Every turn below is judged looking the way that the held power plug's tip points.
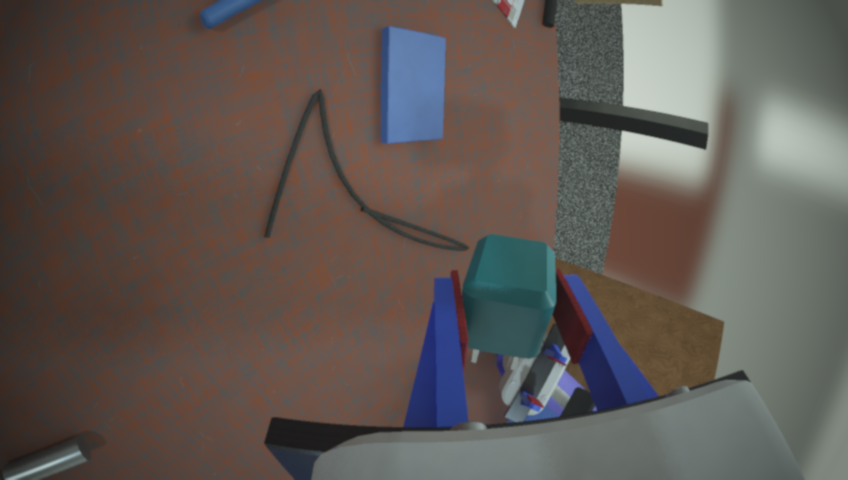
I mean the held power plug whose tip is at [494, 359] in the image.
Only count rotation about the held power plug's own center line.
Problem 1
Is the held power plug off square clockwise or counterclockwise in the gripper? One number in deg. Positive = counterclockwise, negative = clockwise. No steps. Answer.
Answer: -18
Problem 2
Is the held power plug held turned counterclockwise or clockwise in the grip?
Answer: Clockwise
